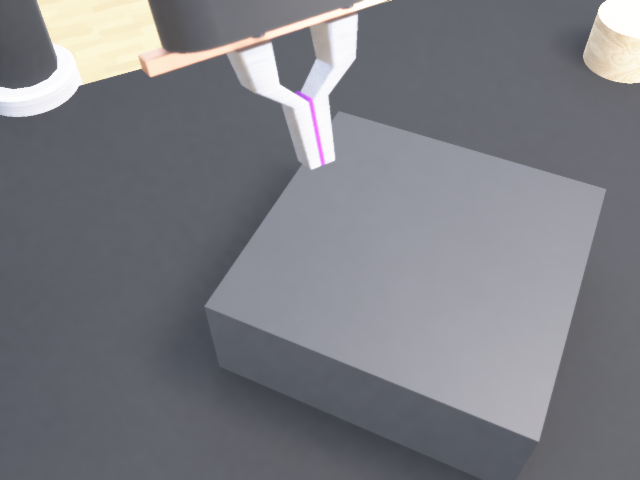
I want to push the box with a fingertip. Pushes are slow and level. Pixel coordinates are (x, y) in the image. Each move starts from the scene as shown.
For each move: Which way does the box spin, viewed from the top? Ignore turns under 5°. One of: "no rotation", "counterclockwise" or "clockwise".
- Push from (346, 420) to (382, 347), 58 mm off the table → no rotation
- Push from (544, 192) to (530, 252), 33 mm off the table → clockwise
